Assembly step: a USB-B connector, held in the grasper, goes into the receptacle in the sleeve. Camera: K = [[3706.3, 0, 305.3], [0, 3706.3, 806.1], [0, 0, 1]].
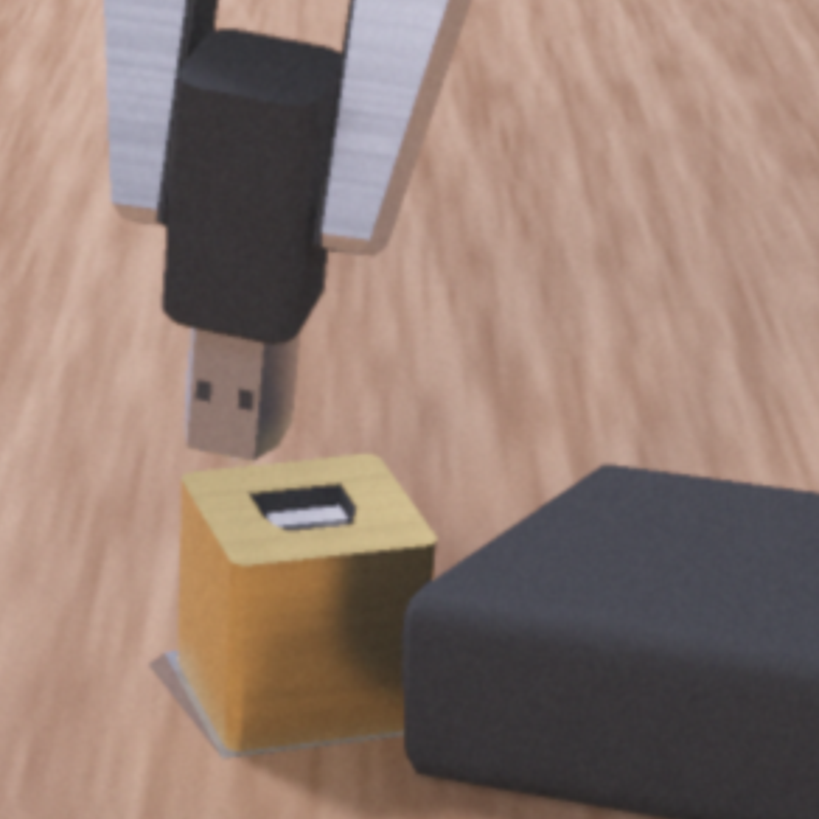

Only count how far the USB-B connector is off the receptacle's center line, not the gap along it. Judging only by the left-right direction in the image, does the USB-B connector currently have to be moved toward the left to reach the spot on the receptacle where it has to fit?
No
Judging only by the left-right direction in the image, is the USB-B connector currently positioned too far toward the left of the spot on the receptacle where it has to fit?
Yes
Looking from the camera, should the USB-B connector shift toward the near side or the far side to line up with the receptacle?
Far side
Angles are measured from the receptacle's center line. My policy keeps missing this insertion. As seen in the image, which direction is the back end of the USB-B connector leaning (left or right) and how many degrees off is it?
Right, 2.4 degrees
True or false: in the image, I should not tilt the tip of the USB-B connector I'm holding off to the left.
True
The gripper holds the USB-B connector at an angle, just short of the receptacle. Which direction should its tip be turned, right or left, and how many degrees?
Right, 2.4 degrees
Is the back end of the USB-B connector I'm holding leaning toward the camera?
Yes.
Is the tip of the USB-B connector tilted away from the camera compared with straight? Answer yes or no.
yes
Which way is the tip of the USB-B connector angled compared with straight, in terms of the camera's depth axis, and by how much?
Away from the camera, 4.5°
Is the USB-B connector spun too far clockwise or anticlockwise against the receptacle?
clockwise
